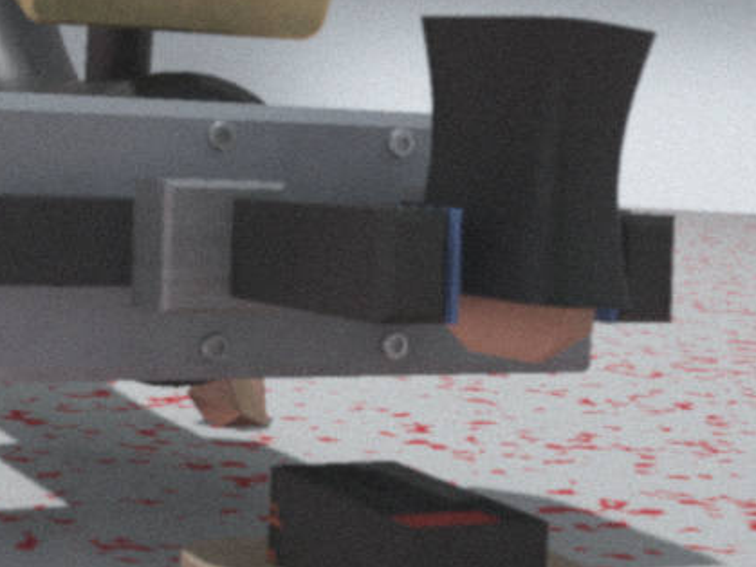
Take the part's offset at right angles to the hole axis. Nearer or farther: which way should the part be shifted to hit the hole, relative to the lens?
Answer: Farther
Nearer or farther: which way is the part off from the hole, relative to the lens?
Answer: Nearer
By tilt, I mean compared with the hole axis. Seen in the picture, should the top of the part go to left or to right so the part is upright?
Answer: left
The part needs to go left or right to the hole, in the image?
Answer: Left
